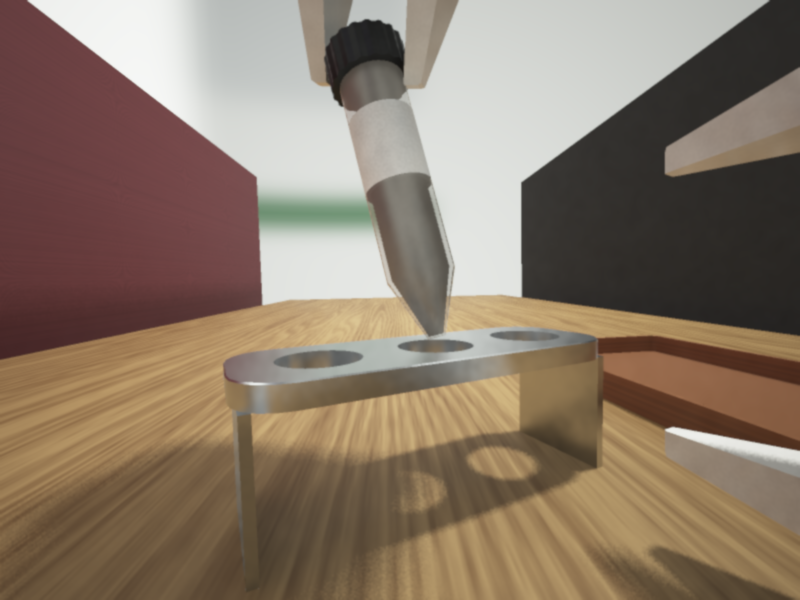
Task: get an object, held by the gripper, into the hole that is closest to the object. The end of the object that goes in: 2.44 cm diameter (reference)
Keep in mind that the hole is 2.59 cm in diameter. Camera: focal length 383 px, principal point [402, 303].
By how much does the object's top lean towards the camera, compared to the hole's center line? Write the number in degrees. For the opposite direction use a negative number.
-10.1
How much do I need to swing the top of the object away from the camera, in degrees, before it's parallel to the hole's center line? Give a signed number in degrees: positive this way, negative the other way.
-10.1
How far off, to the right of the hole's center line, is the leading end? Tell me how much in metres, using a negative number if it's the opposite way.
0.001
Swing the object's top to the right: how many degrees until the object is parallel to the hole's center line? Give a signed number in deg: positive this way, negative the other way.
13.5
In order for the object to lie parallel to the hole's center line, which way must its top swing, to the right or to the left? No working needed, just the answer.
right
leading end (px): [436, 337]
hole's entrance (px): [435, 345]
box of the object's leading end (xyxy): [428, 335, 445, 339]
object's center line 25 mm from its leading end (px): [418, 267]
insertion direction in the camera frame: [0.02, 1.00, 0.06]
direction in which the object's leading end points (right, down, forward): [0.24, 0.96, -0.13]
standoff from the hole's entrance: 0.003 m
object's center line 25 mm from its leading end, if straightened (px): [435, 263]
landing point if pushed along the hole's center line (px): [436, 345]
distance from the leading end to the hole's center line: 0.001 m
